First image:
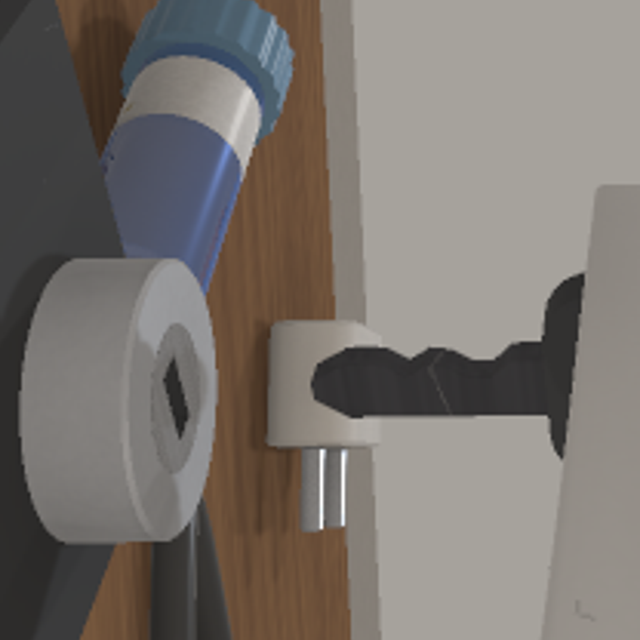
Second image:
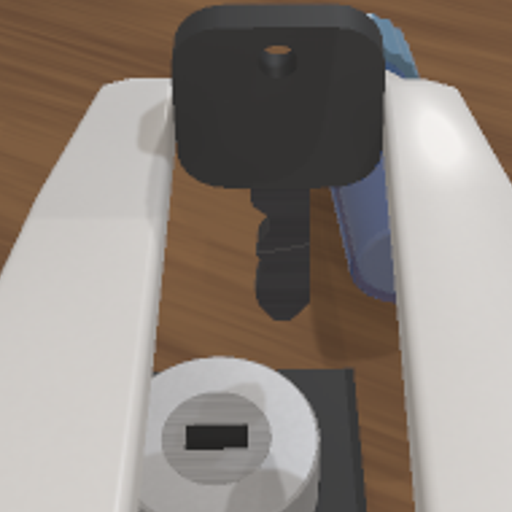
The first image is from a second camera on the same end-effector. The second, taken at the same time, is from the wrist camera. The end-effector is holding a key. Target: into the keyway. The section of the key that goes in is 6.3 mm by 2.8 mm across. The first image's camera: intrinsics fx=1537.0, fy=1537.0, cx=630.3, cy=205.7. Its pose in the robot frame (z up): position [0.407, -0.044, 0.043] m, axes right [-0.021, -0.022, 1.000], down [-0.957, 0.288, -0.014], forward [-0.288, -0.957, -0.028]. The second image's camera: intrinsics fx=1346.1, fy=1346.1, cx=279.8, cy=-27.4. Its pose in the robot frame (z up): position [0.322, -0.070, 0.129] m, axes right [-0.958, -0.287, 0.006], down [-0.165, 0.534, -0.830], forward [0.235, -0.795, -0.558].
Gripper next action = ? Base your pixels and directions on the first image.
Shift the key 1 mm toward the bottom of the picture and 13 mm to the near side. Then slide it straight in.

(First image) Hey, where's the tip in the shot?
x=315, y=381

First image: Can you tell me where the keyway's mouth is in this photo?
x=176, y=398

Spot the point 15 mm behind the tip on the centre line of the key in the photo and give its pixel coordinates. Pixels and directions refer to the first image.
x=480, y=379

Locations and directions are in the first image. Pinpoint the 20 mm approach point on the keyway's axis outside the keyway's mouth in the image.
x=418, y=395

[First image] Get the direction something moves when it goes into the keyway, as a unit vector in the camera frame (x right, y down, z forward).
[-1.00, 0.01, 0.03]

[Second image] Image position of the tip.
x=282, y=311

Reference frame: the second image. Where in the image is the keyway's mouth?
x=216, y=437

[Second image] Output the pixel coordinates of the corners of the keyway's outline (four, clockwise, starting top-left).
x=185, y=425, x=247, y=423, x=247, y=449, x=185, y=450

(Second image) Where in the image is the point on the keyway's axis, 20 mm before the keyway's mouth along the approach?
x=212, y=313

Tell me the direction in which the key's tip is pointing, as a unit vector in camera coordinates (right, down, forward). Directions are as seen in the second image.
[0.01, 0.82, 0.57]

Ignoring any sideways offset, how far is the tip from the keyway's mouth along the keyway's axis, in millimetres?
8 mm

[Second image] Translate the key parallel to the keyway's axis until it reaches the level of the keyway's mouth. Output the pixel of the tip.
x=281, y=361

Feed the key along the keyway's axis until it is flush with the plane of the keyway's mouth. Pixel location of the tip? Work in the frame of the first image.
x=222, y=382

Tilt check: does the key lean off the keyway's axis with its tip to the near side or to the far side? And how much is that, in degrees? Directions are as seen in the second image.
1° to the far side
